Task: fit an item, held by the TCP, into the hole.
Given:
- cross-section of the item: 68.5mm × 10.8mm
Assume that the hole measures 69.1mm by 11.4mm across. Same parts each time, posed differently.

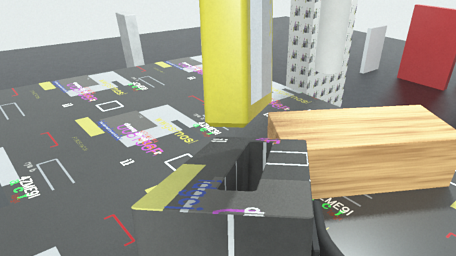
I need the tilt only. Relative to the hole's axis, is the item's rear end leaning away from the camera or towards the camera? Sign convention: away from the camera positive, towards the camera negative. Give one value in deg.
0

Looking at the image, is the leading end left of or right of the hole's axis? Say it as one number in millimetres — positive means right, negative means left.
-1.5

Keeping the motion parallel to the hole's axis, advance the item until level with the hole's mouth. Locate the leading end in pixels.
(247, 166)

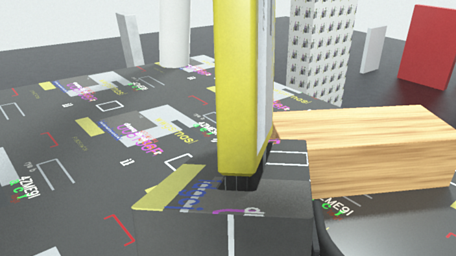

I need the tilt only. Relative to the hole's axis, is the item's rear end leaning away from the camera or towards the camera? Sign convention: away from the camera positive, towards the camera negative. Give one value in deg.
0

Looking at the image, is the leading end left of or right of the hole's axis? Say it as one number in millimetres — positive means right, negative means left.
0.0

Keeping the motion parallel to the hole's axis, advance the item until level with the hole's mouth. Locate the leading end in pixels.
(251, 159)

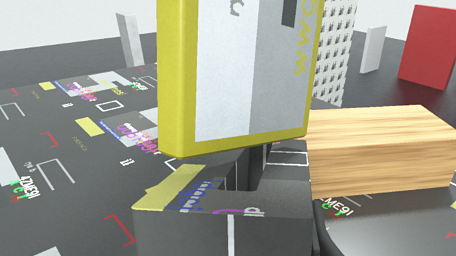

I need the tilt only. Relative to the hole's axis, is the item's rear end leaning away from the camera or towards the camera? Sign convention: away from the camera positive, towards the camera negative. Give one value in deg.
-1

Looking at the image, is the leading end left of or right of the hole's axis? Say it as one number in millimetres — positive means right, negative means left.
-2.1

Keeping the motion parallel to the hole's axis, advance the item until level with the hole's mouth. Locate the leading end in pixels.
(246, 162)

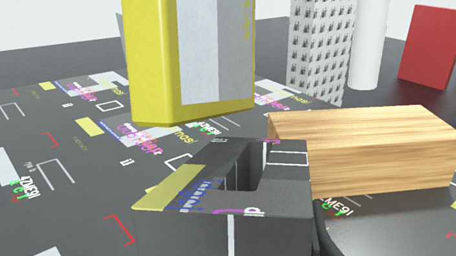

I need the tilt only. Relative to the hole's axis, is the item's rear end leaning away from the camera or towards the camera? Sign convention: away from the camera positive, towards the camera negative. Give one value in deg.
2

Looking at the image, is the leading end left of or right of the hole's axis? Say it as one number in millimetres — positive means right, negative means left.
-14.4

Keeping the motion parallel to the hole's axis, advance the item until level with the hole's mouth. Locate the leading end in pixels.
(212, 168)

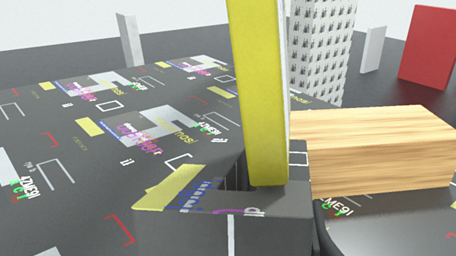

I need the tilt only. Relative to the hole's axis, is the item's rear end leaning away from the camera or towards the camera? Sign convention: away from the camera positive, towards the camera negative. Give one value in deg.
-12

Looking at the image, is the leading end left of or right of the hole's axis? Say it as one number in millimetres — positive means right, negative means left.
8.6

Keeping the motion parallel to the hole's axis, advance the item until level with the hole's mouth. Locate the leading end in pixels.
(274, 162)

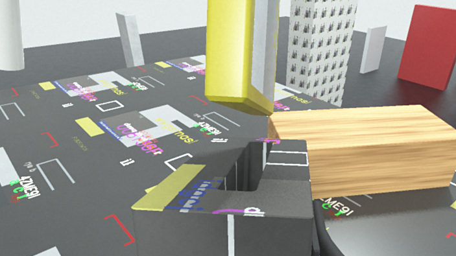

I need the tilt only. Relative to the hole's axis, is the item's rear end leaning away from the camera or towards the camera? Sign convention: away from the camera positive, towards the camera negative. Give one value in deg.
10

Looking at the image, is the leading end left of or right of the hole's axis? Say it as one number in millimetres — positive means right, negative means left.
-1.3

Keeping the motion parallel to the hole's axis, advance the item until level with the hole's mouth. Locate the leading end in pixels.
(248, 164)

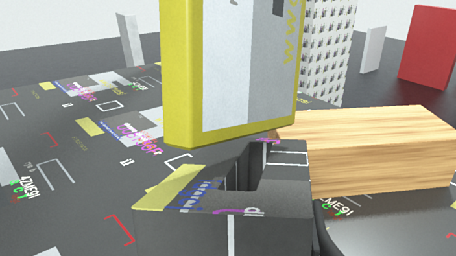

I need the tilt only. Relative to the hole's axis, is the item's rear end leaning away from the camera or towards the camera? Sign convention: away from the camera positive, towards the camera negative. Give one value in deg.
0

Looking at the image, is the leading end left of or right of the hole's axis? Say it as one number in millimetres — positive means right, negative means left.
-3.4

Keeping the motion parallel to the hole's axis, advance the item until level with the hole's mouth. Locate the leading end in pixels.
(242, 160)

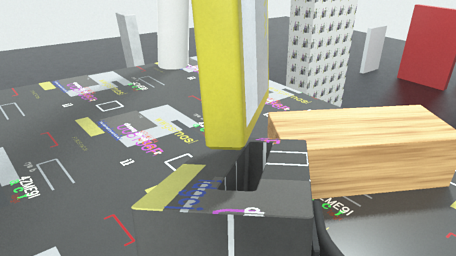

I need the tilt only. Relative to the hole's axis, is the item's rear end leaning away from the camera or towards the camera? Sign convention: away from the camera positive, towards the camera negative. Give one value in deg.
-7

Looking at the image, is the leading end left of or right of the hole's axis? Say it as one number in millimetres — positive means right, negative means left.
-2.5

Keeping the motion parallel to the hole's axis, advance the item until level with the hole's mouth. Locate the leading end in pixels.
(245, 160)
